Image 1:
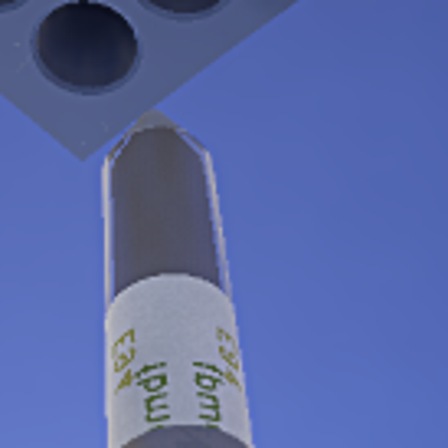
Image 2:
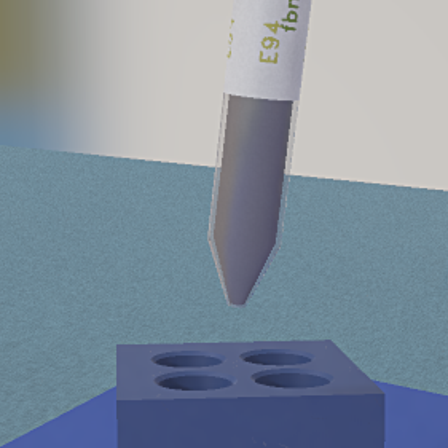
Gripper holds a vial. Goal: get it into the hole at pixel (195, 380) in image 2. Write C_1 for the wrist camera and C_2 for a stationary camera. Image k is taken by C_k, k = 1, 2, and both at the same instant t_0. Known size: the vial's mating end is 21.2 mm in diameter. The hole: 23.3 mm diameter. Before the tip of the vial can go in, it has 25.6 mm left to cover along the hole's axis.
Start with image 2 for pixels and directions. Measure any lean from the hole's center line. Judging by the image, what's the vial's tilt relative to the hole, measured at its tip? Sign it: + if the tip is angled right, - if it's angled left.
-7°
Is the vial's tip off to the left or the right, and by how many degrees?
The left, 7°
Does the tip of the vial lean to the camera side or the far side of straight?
It leans to the far side, by 5°.
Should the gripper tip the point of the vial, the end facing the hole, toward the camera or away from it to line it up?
Toward the camera
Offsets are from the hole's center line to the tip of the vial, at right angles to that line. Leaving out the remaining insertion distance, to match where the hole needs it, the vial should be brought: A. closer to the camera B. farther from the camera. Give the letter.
B
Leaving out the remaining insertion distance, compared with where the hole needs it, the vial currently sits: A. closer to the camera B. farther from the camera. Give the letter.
A
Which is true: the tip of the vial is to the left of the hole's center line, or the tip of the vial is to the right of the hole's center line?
Right
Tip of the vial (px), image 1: (153, 119)
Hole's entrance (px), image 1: (85, 47)
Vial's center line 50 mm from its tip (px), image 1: (166, 278)
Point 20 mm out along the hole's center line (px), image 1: (71, 92)
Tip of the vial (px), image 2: (236, 305)
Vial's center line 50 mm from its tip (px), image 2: (256, 135)
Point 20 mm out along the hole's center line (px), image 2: (194, 316)
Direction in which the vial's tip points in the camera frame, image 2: [-0.10, 0.97, 0.22]
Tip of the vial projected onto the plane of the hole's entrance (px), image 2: (237, 390)
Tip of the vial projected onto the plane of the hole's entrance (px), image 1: (165, 60)
